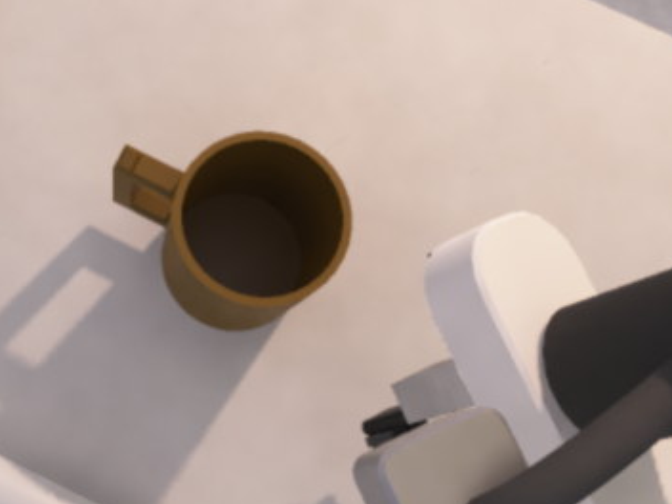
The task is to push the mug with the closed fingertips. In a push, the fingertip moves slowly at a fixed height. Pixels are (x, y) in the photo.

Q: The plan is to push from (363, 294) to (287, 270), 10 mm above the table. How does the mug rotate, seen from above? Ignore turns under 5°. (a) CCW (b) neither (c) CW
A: b
